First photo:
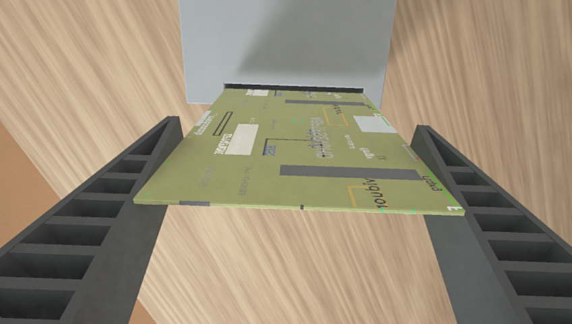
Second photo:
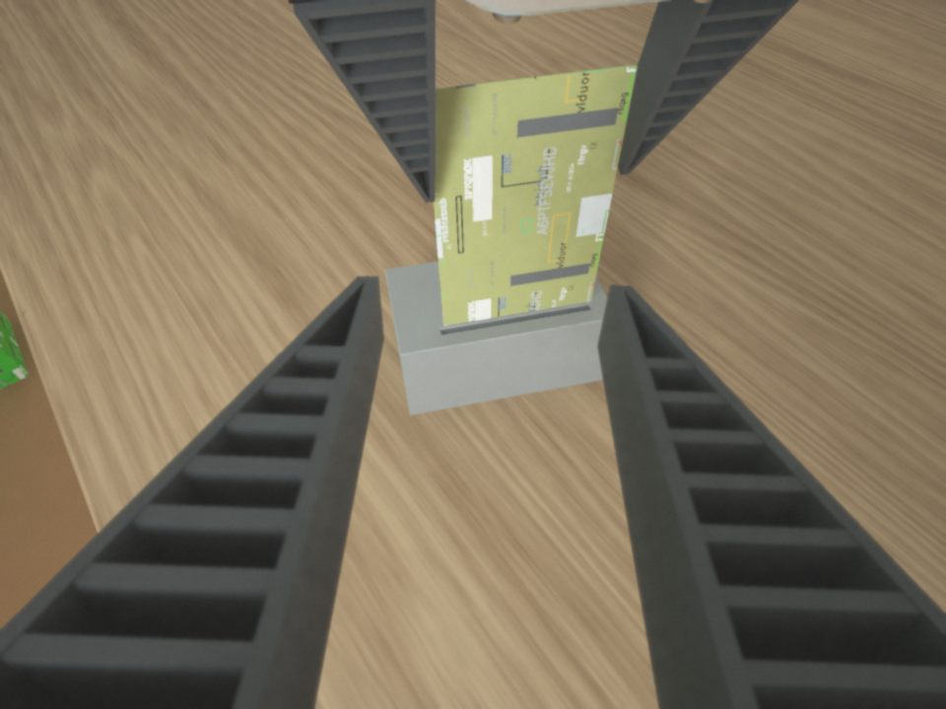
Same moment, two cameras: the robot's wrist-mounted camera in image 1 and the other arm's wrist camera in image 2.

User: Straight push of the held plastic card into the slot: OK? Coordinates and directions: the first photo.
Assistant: Yes. It's lined up and straight, so push it straight in.
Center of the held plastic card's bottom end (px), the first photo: [294, 92]
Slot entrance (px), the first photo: [294, 89]
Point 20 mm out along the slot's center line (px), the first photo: [294, 101]
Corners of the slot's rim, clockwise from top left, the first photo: [224, 83], [363, 88], [363, 94], [224, 89]
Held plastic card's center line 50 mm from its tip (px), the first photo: [296, 134]
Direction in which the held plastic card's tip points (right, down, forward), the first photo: [0.02, -0.40, 0.92]
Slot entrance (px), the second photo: [516, 318]
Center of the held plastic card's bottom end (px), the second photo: [518, 312]
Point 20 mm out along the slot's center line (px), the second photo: [519, 279]
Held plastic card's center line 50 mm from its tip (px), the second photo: [525, 197]
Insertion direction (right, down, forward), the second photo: [0.01, 0.62, 0.78]
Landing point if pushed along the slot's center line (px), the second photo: [517, 319]
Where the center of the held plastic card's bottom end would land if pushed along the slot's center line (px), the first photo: [294, 90]
